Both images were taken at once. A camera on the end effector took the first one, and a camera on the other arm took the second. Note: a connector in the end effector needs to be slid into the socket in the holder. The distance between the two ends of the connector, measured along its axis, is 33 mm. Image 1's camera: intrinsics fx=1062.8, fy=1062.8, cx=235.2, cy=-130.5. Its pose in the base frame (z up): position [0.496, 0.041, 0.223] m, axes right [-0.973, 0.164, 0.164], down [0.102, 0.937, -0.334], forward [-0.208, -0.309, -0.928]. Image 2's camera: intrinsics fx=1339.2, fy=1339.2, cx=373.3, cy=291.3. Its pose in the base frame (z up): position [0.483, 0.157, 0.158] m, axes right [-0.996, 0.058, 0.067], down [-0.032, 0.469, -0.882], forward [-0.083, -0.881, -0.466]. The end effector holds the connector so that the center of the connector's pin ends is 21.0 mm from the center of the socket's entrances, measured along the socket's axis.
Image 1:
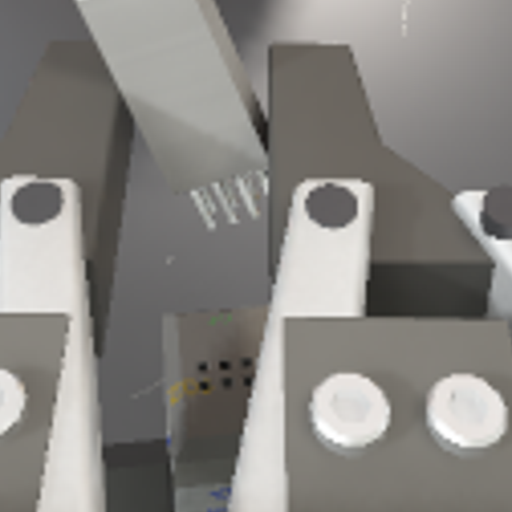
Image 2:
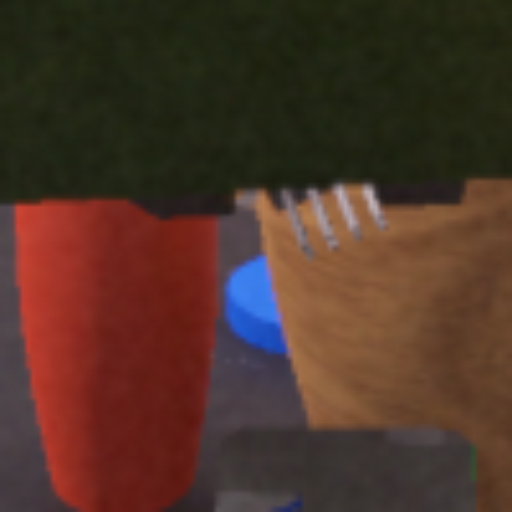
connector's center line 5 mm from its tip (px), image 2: [328, 195]

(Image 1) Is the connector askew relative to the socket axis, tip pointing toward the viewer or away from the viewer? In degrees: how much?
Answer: 2° toward
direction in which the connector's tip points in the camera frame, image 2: [0.34, 0.87, -0.36]

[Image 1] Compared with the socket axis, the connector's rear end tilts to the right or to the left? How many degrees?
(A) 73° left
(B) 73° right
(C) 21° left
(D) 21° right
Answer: C
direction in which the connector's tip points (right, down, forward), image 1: [0.35, 0.86, 0.37]
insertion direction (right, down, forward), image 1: [-0.01, 0.90, 0.43]
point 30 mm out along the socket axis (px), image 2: [331, 137]

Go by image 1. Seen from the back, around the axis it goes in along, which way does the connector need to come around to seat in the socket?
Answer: Counterclockwise

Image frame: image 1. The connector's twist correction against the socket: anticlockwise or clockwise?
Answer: The twist correction is anticlockwise.
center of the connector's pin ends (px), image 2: [344, 238]
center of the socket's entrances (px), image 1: [236, 372]
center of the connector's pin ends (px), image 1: [245, 209]
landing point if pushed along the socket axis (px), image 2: [340, 452]
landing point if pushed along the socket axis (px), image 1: [243, 343]

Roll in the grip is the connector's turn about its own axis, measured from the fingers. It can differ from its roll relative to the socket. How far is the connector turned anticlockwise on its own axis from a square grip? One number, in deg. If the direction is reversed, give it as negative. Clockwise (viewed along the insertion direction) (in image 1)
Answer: -1

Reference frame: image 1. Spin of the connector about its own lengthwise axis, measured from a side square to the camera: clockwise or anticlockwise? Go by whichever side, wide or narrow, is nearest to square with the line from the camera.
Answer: clockwise
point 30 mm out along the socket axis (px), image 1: [239, 171]
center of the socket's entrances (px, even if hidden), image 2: [323, 444]

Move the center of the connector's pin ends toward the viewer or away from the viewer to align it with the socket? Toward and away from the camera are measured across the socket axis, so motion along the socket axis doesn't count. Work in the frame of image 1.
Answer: toward

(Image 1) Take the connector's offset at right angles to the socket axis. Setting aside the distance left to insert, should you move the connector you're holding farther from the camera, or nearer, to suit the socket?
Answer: Nearer
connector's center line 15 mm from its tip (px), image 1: [195, 104]

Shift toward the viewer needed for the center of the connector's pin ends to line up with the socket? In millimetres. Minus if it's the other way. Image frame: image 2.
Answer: 4

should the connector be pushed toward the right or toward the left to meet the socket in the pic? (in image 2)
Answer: toward the left

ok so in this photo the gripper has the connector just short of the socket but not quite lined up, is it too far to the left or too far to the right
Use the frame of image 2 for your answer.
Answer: too far to the right
